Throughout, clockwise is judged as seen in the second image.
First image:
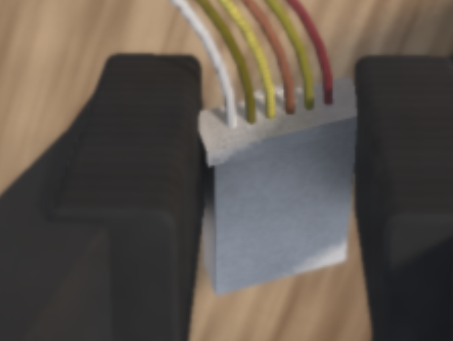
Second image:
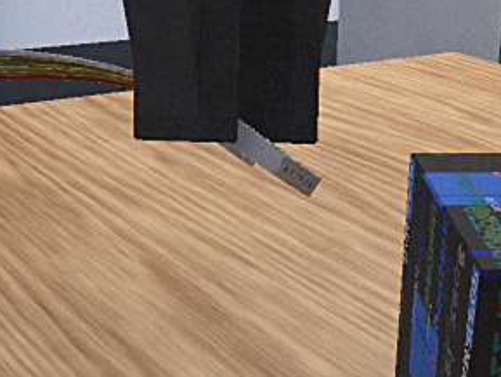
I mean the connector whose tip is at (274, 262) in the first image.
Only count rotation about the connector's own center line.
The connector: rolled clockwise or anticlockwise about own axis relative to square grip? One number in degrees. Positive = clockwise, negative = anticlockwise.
+19.5

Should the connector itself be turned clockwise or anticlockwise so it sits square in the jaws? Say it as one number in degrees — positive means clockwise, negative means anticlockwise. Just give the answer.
-19.5
